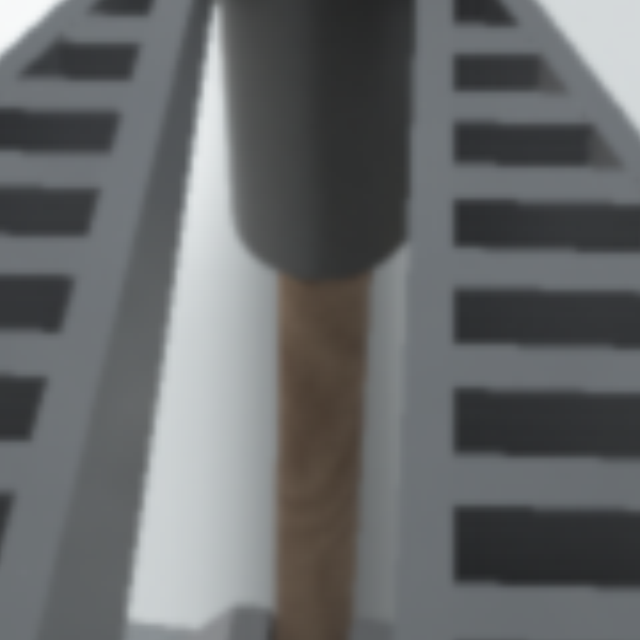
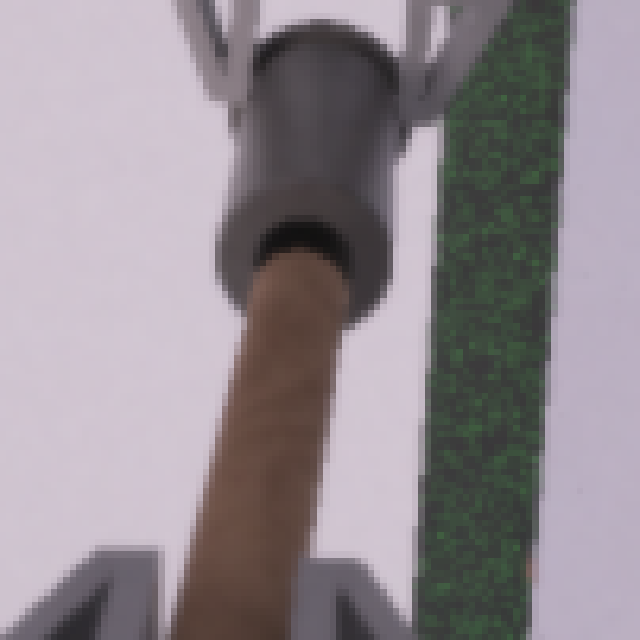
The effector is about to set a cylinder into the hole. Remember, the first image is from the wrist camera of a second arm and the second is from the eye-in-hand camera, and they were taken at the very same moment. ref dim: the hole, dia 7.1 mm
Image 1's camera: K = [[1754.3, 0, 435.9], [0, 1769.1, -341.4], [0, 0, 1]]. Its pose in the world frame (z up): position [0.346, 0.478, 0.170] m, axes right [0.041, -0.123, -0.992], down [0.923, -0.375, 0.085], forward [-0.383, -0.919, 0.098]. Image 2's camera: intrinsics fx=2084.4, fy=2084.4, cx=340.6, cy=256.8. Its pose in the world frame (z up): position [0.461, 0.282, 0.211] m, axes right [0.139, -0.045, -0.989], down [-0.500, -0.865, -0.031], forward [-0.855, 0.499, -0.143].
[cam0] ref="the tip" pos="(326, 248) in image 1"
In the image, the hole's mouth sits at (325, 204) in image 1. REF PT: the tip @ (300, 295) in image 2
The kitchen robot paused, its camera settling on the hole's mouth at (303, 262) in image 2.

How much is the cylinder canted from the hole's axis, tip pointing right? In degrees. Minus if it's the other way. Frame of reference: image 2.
+1.8
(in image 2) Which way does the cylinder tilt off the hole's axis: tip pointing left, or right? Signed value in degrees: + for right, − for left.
+1.8
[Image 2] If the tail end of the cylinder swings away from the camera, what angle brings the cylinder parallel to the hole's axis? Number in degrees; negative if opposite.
+2.6
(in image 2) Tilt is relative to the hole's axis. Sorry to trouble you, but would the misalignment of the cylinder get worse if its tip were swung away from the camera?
Yes
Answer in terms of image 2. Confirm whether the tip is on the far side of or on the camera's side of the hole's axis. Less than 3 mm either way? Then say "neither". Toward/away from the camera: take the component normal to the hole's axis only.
neither
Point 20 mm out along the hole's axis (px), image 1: (328, 384)
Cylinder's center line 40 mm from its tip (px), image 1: (314, 589)
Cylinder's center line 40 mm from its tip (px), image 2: (240, 601)
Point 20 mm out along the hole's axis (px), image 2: (288, 397)
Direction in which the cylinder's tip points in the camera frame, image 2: [0.06, -0.38, 0.92]
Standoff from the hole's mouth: 5 mm
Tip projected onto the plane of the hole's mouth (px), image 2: (303, 265)
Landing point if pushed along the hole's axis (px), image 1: (325, 201)
